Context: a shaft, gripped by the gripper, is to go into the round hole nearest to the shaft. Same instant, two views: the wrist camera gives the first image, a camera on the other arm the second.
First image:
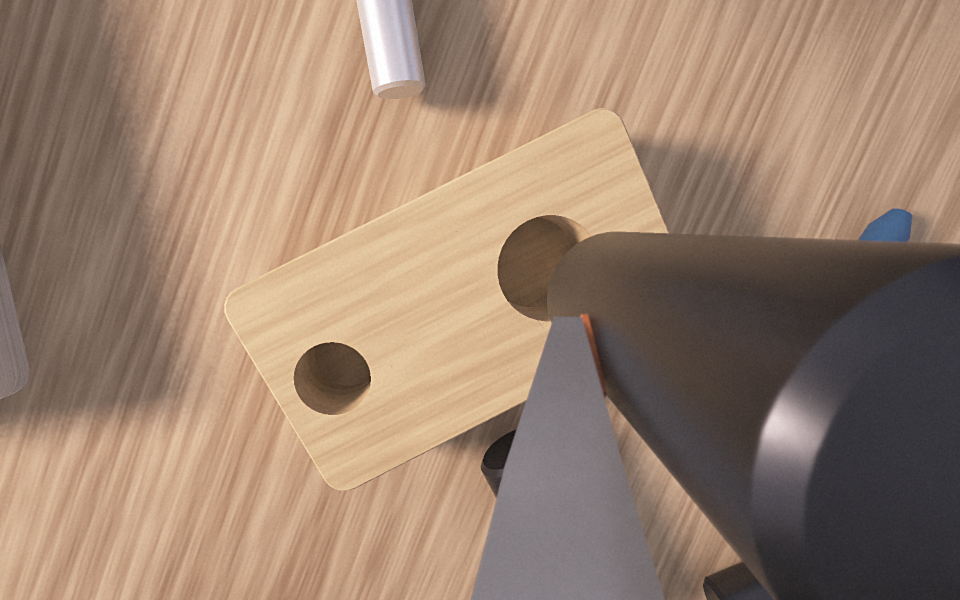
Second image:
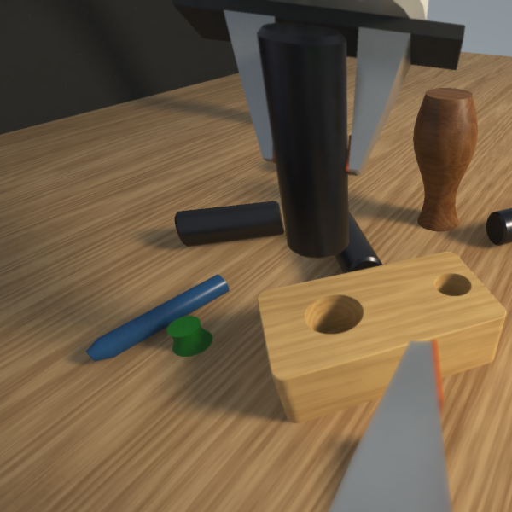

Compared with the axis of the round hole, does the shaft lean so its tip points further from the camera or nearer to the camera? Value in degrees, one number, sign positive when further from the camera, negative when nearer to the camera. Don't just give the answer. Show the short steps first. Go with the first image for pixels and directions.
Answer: Tip at (610, 297)
50 mm back along its center line: (720, 351)
If it were straight, that would be at (748, 350)
The difference has a component of 24.5 px nearer to the camera
At about 6.99 px/mm, that's 24.5 / 6.99 = 3.5 mm
Its rear end leans asin(3.5 / 50) = 4° that way, so its tip points further from the camera
=> +4

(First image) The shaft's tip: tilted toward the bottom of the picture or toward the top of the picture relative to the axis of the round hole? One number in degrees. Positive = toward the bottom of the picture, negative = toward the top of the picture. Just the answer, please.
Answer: -2

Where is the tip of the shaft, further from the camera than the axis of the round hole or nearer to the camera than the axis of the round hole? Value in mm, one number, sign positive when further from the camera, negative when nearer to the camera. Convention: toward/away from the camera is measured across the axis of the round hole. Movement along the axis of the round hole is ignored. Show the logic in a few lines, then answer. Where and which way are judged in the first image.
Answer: The first image: tip at (610, 297), round hole at (550, 269)
The second image: tip at (318, 244), round hole at (334, 313)
Let g be the gap along the axis, d the offset away from the first image's camera, and s the offset downward in the first image
s ≈ 1.4 mm
In the first image it looks 15.3 mm out along the axis: 0.25 g + 0.97 d - 0.02 s = 15.3
In the second image it looks 35.5 mm out along the axis: 0.75 g + 0.41 d + 0.52 s = 35.5
Solving: g = 43.9 mm, d = 4.5 mm
=> +4.5

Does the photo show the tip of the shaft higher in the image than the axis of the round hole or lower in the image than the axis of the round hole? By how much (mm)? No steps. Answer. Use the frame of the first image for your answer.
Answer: 1.4 mm lower
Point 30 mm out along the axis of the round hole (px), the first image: (578, 278)
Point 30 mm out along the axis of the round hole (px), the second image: (327, 270)
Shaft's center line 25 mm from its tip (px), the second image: (314, 196)
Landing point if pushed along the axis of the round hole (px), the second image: (329, 309)
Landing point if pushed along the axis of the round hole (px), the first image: (560, 277)

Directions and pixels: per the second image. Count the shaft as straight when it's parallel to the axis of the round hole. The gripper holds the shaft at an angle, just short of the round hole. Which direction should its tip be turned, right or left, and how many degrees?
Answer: Right, 4 degrees

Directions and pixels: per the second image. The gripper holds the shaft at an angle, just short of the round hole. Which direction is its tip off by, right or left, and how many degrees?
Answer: Left, 4 degrees
